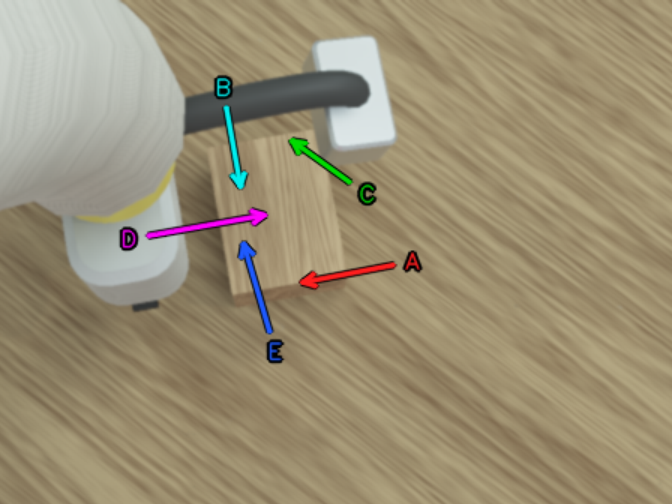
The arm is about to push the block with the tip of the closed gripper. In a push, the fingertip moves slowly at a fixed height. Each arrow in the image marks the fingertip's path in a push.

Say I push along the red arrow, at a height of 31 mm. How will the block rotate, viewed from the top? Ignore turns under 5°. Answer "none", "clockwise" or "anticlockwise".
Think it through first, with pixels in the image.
The push goes from (393, 265) to (302, 282).
In the image, it goes mostly left.
The center of mass is at (277, 219). Projected to the push's height, it's at (276, 214).
The push's line passes below the center of mass.
Pushing left, below the center of mass, turns it clockwise.
Answer: clockwise
